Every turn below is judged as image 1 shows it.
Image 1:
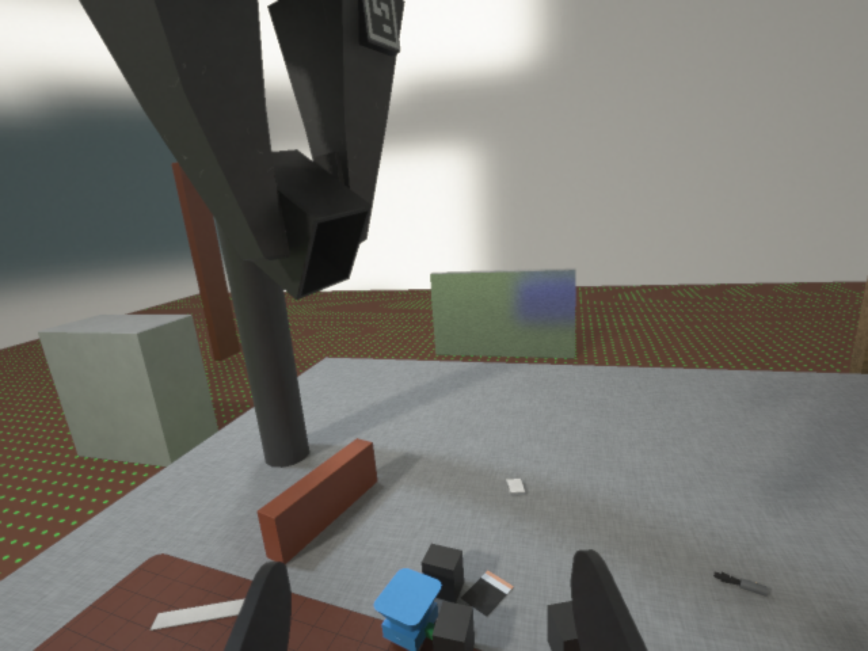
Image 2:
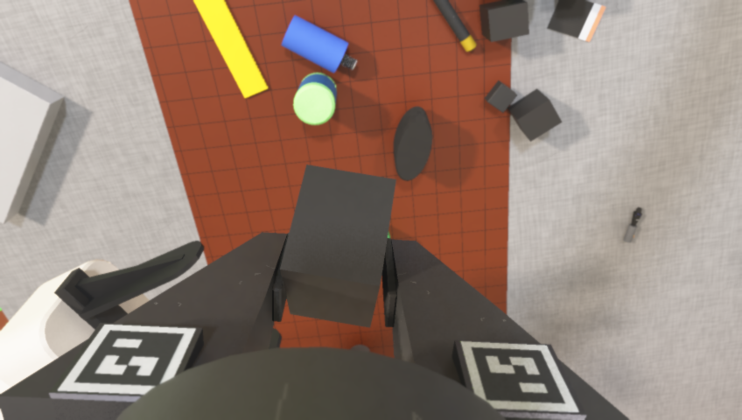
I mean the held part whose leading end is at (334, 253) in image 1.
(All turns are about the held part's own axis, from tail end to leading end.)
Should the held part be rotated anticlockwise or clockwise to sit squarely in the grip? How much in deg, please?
Clockwise, 7°
